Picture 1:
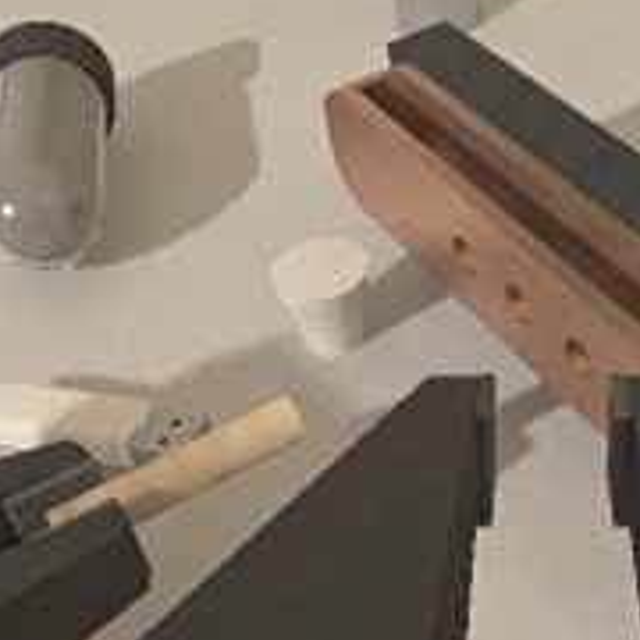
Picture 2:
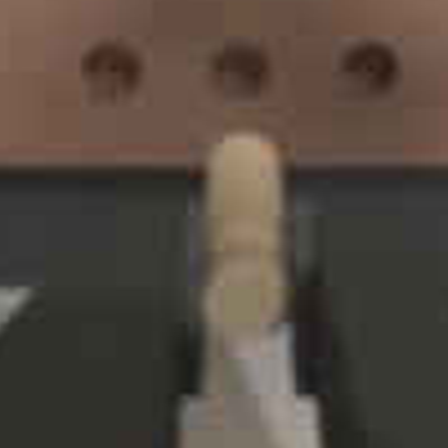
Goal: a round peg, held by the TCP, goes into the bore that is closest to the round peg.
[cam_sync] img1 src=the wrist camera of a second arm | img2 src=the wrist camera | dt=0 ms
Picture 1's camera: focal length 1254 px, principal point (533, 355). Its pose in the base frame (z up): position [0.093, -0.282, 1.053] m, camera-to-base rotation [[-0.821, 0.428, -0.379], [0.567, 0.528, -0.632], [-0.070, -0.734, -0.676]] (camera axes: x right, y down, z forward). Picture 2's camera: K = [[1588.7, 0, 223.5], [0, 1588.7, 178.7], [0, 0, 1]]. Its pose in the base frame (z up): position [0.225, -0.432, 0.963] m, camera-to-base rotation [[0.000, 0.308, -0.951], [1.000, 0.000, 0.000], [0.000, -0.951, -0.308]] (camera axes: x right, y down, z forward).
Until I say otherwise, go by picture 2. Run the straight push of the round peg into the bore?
Yes. It's lined up and straight, so guide it straight in.
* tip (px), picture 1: (294, 418)
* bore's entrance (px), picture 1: (518, 305)
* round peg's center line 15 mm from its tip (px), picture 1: (210, 459)
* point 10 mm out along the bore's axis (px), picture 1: (471, 329)
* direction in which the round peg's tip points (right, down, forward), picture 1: [0.82, -0.43, 0.38]
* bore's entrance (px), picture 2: (240, 71)
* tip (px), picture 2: (243, 167)
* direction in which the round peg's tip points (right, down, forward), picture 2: [0.00, -0.31, 0.95]
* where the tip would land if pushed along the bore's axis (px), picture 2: (239, 71)
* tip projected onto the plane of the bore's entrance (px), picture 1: (518, 305)
